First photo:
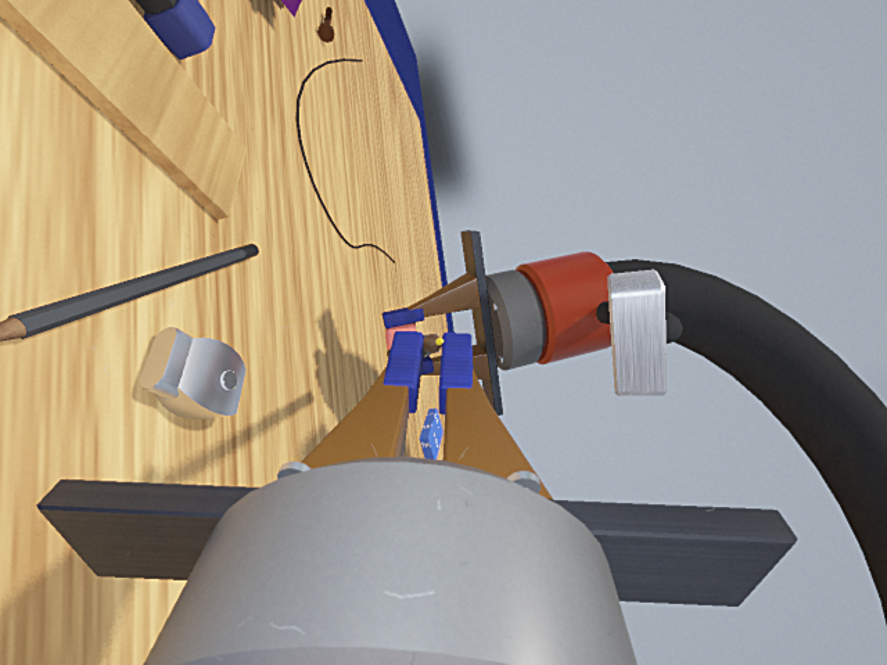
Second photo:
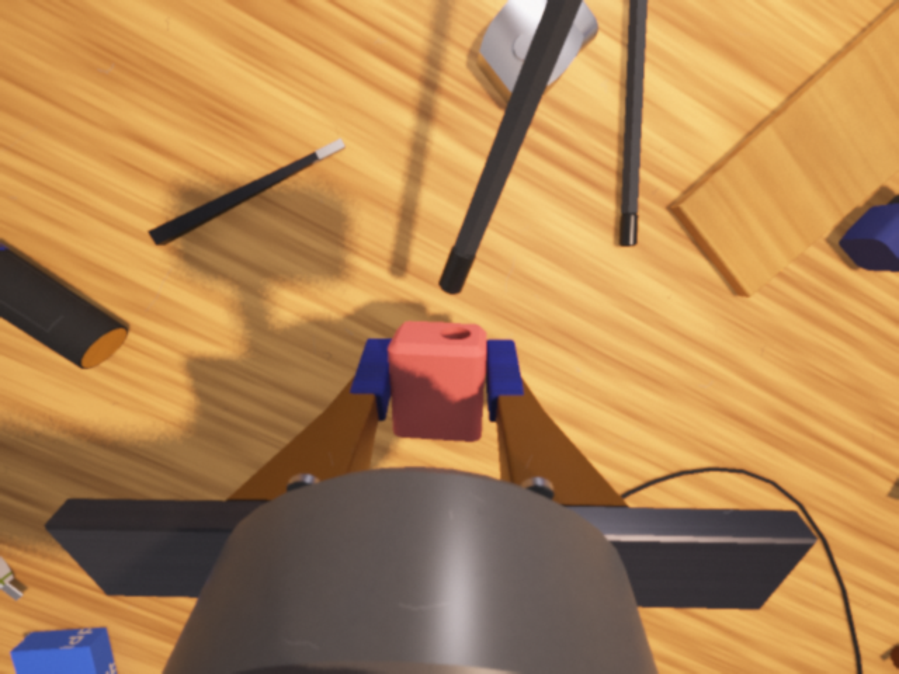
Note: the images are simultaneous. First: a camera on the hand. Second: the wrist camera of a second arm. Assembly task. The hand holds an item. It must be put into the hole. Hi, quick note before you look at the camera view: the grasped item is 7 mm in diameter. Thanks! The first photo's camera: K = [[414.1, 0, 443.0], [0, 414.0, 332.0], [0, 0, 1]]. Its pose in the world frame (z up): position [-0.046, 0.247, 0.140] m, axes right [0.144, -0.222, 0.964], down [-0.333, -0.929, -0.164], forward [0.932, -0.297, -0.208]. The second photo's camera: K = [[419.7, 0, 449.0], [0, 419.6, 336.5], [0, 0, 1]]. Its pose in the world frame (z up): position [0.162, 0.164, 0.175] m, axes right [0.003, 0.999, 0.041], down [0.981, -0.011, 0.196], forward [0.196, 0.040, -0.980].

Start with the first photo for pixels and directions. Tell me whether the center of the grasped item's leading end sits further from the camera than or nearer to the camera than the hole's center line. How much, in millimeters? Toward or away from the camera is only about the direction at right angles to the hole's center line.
3.4 mm further
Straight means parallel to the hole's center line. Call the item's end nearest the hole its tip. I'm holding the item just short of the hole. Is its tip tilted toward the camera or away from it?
Away from the camera.
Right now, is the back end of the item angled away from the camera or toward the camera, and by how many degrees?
Toward the camera, 21 degrees
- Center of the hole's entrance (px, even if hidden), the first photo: [401, 343]
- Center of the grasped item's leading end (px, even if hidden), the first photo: [392, 353]
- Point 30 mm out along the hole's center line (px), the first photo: [401, 360]
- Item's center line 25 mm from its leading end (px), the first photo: [397, 352]
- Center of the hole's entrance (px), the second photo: [455, 333]
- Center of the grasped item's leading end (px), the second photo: [448, 289]
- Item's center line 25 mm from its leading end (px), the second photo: [482, 205]
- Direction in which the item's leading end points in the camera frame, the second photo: [-0.33, 0.75, 0.58]
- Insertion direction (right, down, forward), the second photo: [-0.01, 0.91, 0.42]
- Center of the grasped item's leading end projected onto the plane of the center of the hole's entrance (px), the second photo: [448, 325]
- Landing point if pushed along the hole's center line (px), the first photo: [392, 348]
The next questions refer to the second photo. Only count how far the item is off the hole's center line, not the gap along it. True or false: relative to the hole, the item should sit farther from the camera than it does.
False
